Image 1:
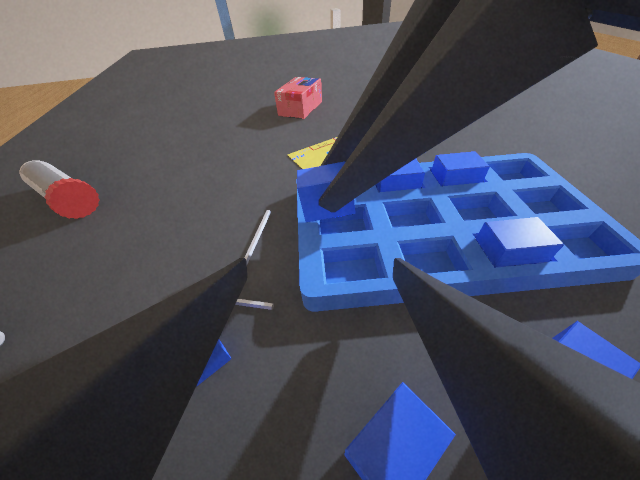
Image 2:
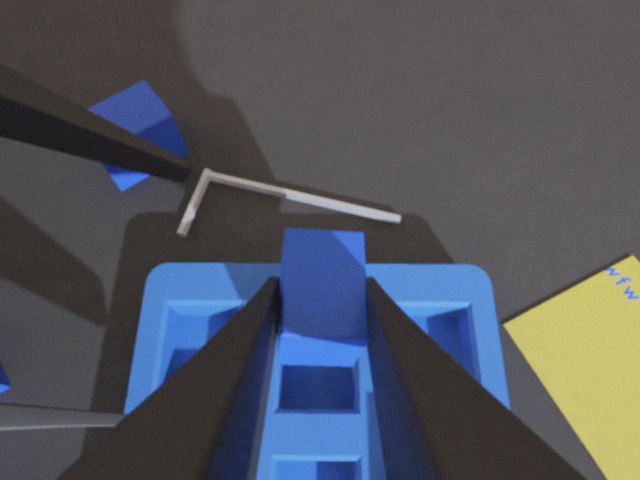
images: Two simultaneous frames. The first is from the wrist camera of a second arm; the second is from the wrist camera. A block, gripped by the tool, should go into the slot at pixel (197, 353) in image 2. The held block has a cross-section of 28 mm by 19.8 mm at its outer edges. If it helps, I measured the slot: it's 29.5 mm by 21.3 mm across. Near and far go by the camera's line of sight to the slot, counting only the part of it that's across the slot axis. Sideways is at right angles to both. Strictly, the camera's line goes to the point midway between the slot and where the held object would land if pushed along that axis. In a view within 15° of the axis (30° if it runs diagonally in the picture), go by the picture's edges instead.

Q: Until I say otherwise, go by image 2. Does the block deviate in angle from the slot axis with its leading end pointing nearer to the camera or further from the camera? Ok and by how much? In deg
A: nearer, 1.5°
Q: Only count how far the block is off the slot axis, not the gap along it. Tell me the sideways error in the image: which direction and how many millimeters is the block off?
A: Right, 33.4 mm
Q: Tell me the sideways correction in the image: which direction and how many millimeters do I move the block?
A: Left, 33.4 mm
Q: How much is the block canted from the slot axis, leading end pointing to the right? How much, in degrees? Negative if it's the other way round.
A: -8.6
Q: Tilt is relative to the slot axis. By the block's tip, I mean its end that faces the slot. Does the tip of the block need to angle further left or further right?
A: Further right
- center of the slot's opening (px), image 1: (352, 262)
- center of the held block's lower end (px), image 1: (328, 208)
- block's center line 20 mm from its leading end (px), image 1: (323, 178)
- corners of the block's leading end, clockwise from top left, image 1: (305, 204), (349, 196), (354, 213), (306, 222)
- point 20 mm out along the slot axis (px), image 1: (353, 236)
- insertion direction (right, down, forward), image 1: [0.06, 0.68, 0.73]
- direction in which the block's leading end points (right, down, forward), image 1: [0.16, 0.75, 0.65]
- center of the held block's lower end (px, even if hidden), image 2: (314, 315)
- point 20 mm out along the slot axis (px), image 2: (178, 337)
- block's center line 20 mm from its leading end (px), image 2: (323, 284)
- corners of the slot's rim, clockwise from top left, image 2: (167, 304), (239, 304), (230, 408), (152, 407)
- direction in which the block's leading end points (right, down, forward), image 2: [-0.12, 0.50, 0.86]
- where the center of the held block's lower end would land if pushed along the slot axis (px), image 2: (315, 324)
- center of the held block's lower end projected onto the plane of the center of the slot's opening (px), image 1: (329, 220)
